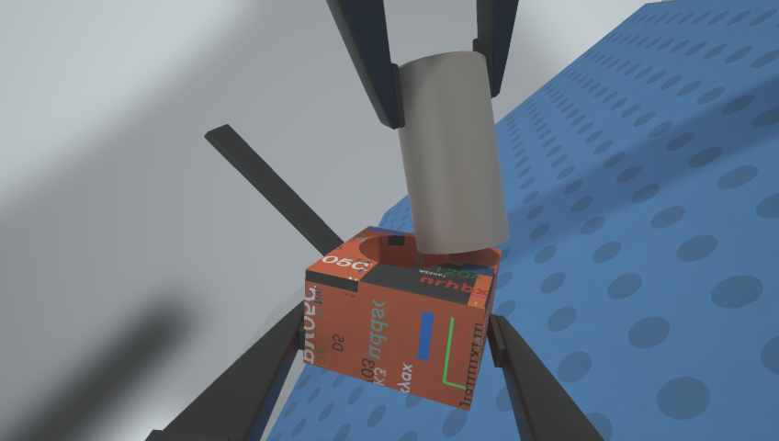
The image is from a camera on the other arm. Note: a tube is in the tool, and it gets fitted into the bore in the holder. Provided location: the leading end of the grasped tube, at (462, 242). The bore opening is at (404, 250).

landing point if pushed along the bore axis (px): (460, 256)
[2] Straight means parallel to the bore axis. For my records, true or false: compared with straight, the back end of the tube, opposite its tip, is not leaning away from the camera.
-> False
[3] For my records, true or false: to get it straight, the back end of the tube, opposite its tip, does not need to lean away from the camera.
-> True
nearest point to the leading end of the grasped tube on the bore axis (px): (405, 236)
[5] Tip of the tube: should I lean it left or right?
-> Left.
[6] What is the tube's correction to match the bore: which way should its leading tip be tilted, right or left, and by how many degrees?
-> Left, 15 degrees
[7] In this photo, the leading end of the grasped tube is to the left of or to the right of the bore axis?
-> right
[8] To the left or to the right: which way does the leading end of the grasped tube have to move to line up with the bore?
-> left
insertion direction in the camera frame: [-0.08, 0.96, 0.28]
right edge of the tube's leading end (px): (509, 236)
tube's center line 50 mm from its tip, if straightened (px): (482, 91)
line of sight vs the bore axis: 70°
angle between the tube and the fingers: 24°
